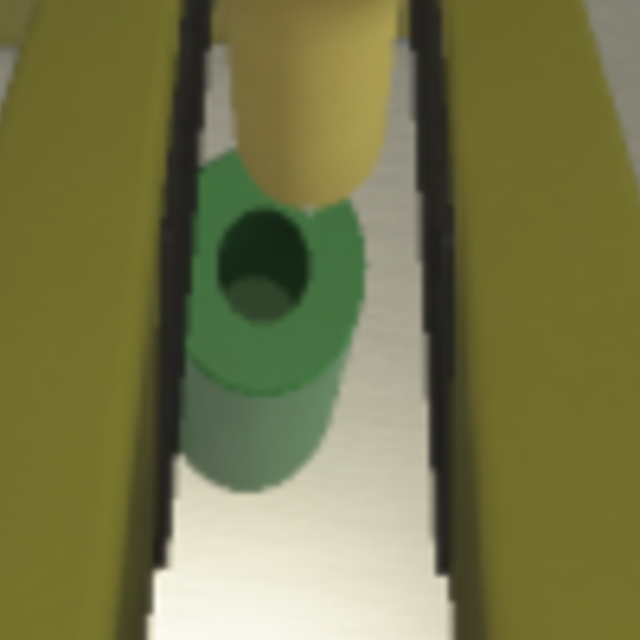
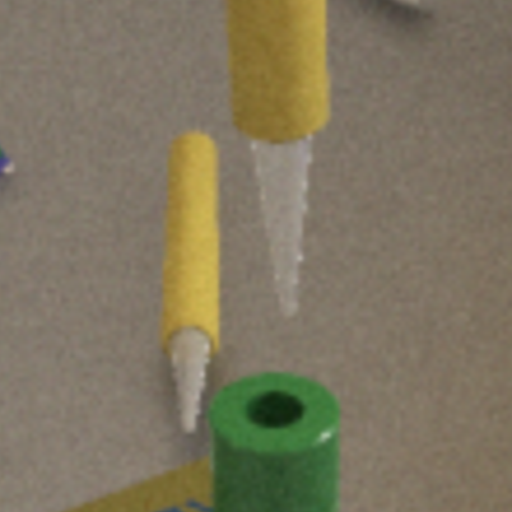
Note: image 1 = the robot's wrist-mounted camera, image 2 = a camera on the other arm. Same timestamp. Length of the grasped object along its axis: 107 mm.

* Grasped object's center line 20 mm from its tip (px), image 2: x=282, y=178
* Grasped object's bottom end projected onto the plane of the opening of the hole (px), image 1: x=301, y=240
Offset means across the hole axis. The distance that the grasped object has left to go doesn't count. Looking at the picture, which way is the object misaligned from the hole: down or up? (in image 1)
Up
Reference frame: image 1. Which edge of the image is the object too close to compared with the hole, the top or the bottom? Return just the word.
top
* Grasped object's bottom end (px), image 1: x=307, y=203
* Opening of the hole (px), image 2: x=274, y=409
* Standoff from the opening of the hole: 13.3 mm
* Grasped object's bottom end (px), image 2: x=288, y=312
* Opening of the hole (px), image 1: x=263, y=264
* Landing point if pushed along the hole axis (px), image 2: x=288, y=395
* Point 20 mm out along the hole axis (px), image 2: x=272, y=281
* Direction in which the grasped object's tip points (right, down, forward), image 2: [0.03, 0.75, 0.66]
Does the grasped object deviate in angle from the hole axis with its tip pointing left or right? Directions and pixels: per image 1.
Right
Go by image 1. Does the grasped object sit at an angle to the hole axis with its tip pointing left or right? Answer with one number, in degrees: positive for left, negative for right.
-2.2
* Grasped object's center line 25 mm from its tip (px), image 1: x=309, y=127
